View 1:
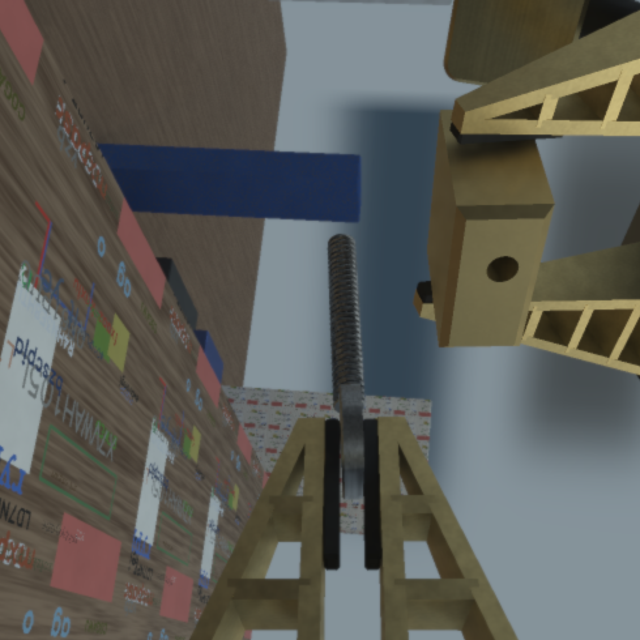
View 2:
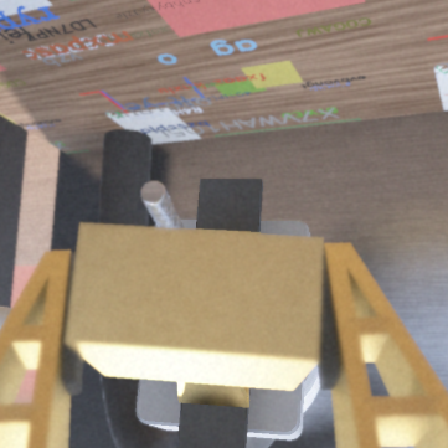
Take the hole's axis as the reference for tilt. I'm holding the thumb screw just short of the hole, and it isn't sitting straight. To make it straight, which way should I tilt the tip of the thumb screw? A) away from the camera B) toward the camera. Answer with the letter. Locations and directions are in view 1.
A
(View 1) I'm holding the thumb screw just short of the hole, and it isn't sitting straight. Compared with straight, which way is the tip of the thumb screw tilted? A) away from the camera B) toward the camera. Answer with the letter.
B
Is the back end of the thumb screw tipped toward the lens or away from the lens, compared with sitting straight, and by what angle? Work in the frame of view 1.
Away from the lens, 7.9°
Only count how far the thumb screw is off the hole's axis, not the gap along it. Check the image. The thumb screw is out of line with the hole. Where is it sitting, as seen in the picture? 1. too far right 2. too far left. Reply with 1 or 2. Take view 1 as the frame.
2
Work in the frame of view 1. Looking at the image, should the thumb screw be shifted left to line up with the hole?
No
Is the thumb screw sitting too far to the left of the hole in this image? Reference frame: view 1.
Yes
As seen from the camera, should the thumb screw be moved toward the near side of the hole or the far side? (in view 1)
far
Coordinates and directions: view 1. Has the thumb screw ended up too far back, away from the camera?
No
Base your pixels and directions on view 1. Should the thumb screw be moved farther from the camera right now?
Yes
